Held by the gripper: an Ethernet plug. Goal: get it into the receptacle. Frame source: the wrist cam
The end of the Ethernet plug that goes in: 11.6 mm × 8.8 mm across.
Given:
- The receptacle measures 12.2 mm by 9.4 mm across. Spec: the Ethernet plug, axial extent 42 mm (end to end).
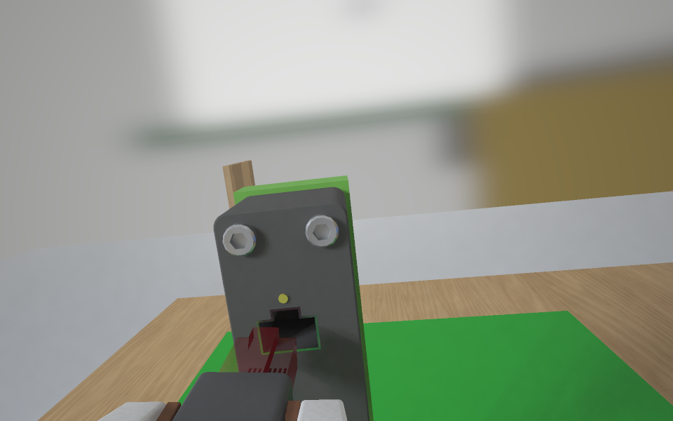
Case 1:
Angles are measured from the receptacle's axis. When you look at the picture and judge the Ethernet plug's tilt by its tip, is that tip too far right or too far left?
The tip is too far right.

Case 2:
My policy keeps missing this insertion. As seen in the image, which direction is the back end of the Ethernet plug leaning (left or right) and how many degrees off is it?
Left, 2 degrees

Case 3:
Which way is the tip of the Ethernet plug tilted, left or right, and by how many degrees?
Right, 2 degrees

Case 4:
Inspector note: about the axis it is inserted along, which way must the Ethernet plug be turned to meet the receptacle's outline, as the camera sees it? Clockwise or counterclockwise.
counterclockwise

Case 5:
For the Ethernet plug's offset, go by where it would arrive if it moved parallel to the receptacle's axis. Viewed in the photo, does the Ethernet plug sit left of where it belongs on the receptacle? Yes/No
Yes

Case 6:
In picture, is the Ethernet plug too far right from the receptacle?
No

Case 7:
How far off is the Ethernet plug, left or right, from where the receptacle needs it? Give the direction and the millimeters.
3.2 mm left

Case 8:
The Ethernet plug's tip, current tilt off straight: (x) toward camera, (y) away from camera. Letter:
x

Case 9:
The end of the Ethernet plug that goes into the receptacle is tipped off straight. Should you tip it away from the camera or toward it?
away
